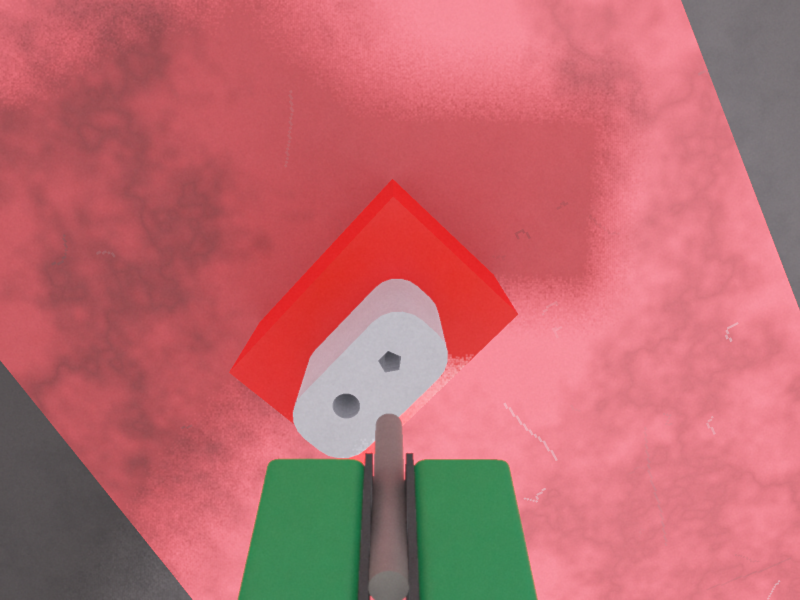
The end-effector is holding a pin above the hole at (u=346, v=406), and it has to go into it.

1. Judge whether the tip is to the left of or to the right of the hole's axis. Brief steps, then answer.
Tip at [388, 425], hole at [346, 406]
Gap along the axis ≈ 18.7 mm
Pushed straight in, it lands at [389, 377]
Its miss has a component of 40.4 px to the right
Scale that way ≈ 5.3 px/mm
Offset = 40.4 / 5.3 = 7.6 mm
Final answer: right
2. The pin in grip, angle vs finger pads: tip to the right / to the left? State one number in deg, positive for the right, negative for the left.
0
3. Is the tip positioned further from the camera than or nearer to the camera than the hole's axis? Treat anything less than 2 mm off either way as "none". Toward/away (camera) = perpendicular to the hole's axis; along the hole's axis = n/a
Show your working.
Tip at [388, 425], hole at [346, 406]
Gap along the axis ≈ 18.7 mm
Pushed straight in, it lands at [389, 377]
Its miss has a component of 31.1 px nearer to the camera
Scale that way ≈ 4.84 px/mm
Offset = 31.1 / 4.84 = 6.4 mm
Final answer: nearer
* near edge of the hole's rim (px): [347, 393]
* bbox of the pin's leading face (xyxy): [375, 413, 402, 437]
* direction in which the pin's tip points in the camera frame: [-0.03, -0.29, 0.96]
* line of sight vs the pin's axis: 28 degrees
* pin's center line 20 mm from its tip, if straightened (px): [388, 499]
